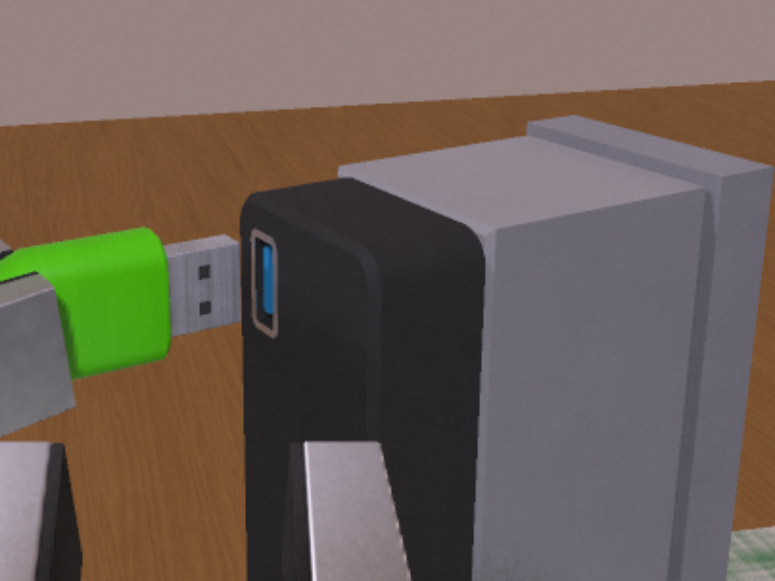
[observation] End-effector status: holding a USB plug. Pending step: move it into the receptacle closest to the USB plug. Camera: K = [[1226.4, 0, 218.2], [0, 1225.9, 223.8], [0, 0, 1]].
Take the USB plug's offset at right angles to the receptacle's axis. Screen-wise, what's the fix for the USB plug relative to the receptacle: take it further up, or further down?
Take it further down on the screen.
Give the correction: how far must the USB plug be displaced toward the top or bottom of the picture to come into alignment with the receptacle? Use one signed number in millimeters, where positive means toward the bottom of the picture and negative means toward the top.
+2 mm
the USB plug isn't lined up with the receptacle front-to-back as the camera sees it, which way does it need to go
forward, toward the camera
